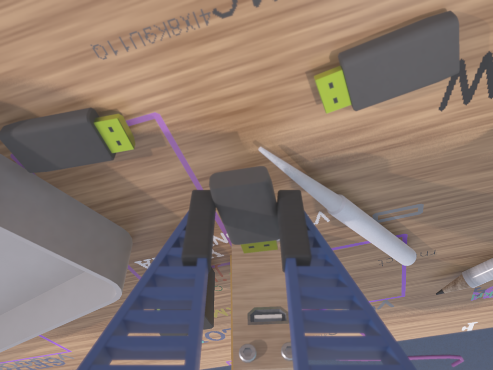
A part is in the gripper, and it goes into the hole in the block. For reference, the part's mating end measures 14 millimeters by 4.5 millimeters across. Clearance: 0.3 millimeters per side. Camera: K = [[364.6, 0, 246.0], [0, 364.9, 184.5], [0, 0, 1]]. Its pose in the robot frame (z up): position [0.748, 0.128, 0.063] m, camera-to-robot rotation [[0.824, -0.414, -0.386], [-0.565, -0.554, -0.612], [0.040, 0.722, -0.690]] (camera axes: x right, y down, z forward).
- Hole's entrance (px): x=268, y=315
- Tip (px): x=260, y=247
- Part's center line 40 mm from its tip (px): x=239, y=181
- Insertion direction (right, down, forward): [0.00, 0.69, 0.72]
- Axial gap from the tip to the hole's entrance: 17.8 mm
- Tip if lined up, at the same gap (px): x=270, y=294
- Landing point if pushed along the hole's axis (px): x=259, y=269
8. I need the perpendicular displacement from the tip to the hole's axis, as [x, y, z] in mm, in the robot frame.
[1.8, -1.2, 21.0]
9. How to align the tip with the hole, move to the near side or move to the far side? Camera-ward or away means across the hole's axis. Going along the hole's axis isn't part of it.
Near side
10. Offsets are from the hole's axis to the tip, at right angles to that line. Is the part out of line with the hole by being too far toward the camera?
No
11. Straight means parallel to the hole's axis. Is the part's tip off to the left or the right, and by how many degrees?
The right, 12°
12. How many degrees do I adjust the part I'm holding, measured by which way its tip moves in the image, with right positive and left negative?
-12°
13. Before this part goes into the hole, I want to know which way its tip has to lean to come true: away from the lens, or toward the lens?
Toward the lens
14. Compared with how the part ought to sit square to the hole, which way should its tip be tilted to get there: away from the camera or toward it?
Toward it
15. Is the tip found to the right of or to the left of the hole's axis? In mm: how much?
Left, 5.1 mm
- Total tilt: 12°
